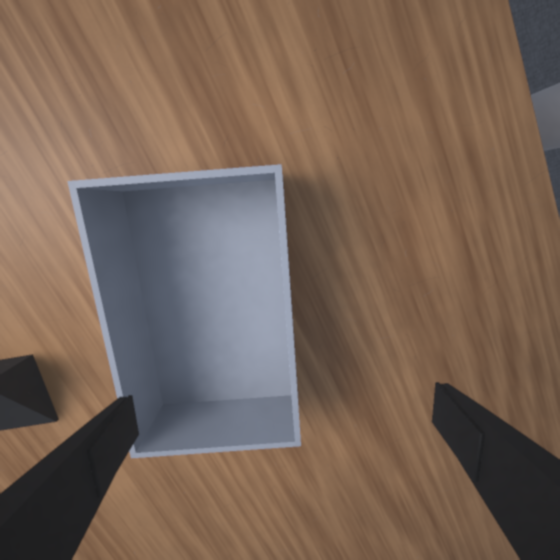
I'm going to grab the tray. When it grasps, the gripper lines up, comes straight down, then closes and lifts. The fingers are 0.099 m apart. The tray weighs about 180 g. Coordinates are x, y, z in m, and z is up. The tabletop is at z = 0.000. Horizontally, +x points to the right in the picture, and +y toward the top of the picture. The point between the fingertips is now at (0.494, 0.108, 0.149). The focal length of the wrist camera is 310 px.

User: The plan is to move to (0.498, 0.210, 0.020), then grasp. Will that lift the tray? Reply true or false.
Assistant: false

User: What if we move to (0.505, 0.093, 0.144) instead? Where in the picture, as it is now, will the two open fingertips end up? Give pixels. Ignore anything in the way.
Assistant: (178, 439) and (451, 428)

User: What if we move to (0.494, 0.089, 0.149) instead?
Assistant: (142, 460) and (426, 448)

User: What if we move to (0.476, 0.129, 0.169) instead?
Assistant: (24, 396) and (412, 380)

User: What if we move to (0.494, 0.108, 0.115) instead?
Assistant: (170, 363) and (394, 353)
